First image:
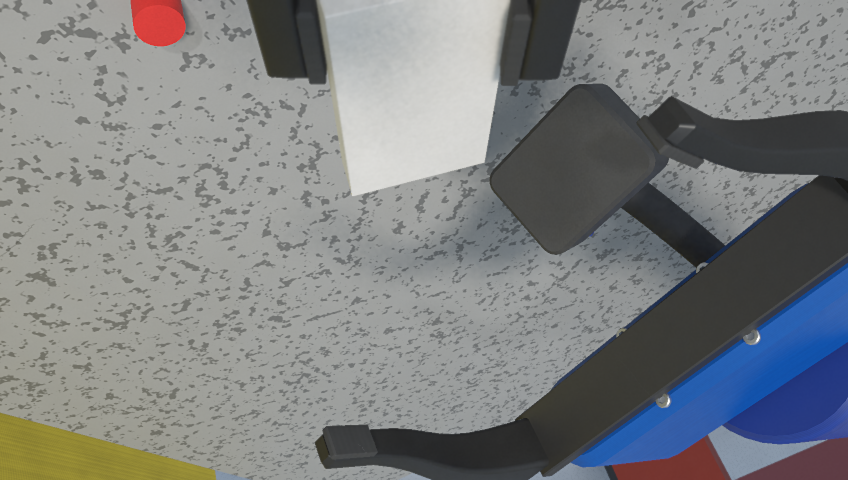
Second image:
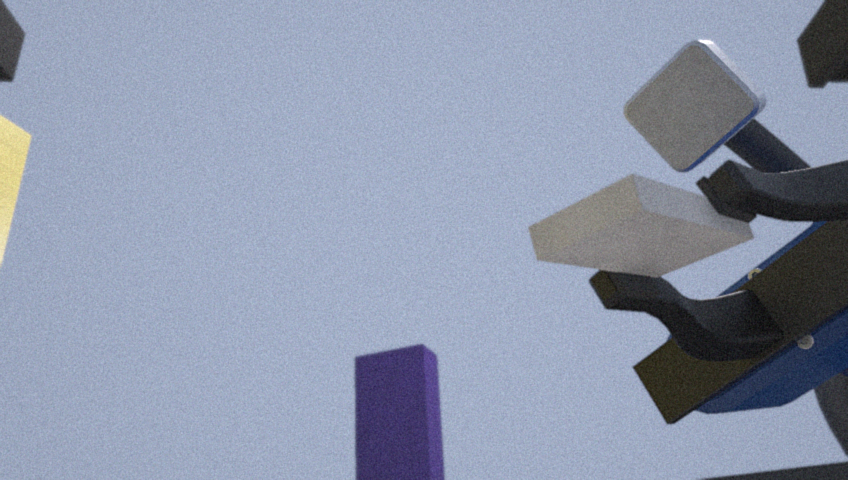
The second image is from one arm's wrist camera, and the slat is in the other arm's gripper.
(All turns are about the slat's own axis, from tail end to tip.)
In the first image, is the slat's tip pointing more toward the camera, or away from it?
Away

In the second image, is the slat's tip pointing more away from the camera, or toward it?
Toward

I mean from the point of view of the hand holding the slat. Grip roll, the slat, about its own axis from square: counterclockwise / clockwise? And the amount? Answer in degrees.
Counterclockwise, 17°

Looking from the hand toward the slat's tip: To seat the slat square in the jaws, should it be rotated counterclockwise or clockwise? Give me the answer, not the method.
Clockwise

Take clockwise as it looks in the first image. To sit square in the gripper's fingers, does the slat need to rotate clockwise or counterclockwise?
Clockwise
